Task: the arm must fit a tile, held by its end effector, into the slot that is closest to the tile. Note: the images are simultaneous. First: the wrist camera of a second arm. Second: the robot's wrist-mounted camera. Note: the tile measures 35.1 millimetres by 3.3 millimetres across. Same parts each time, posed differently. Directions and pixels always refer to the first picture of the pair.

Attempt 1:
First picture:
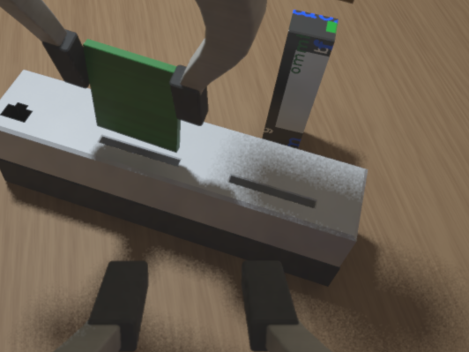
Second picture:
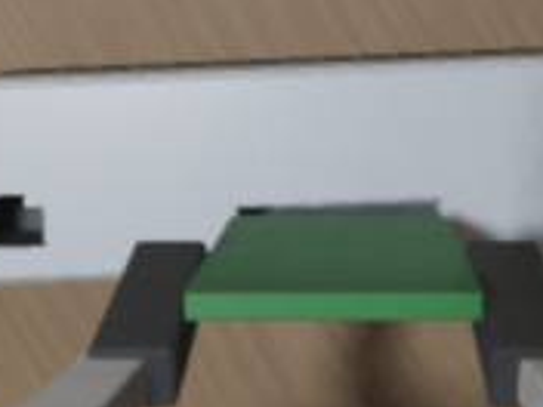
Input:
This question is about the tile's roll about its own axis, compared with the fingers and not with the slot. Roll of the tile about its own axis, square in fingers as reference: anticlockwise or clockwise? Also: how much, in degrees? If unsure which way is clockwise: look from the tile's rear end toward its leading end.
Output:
0 degrees

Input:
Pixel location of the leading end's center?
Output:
(138, 136)

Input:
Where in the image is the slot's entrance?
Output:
(139, 150)

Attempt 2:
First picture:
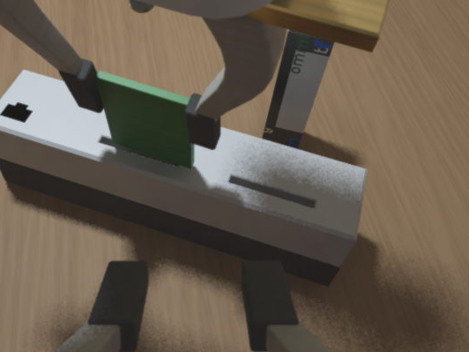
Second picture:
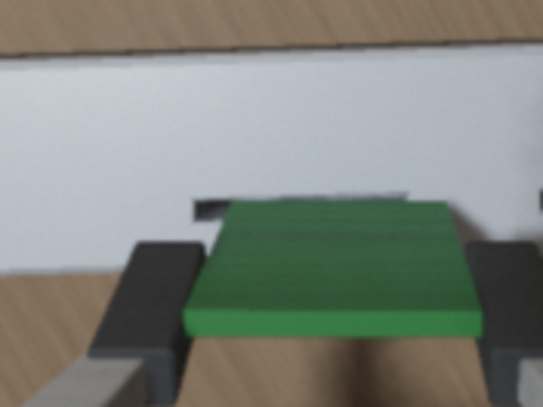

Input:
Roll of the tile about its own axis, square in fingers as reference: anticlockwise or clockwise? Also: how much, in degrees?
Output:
0 degrees

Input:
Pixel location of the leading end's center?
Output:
(153, 152)

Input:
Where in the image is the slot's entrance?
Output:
(139, 150)

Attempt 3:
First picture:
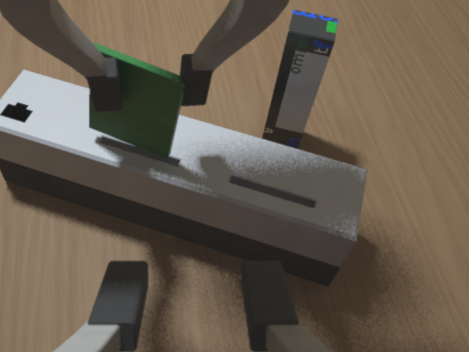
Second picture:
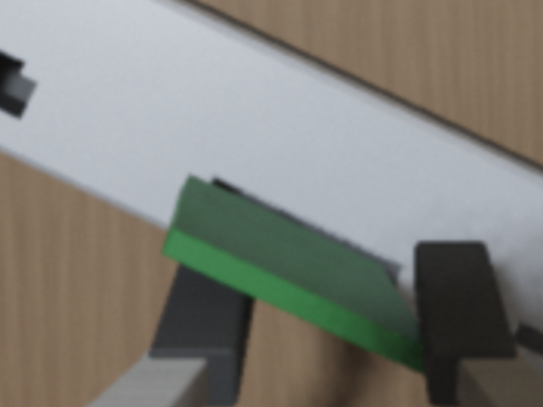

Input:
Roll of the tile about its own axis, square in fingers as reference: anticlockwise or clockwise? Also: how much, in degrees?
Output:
27 degrees clockwise

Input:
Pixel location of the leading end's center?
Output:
(129, 140)

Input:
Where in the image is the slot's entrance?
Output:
(139, 150)
